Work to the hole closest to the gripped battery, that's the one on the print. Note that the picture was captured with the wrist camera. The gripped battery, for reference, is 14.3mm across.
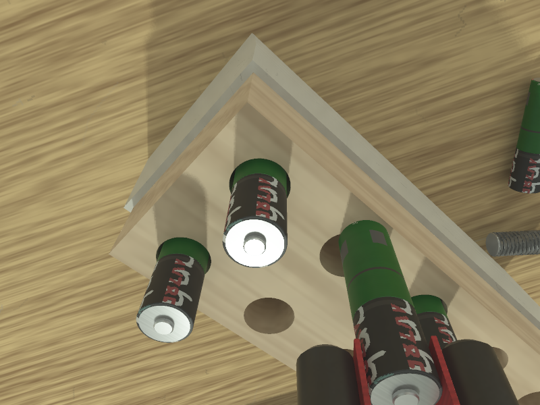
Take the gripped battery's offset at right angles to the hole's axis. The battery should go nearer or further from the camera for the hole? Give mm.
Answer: Further, 4.6 mm.
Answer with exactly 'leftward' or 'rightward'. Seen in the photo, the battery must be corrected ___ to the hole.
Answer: leftward
